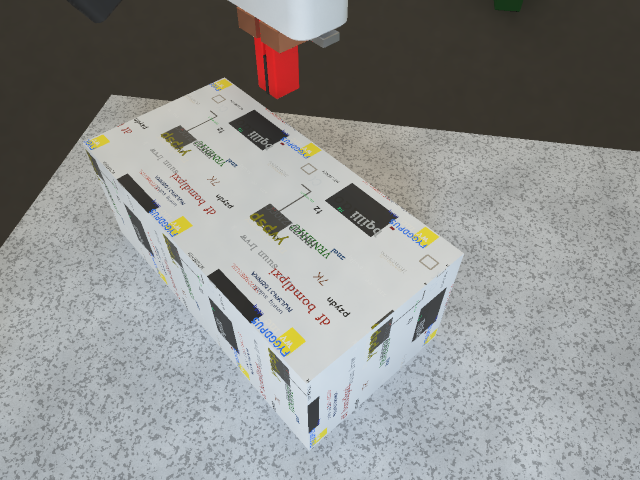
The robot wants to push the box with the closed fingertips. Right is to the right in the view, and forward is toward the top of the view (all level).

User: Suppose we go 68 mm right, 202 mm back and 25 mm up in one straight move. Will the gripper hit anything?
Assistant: Yes.
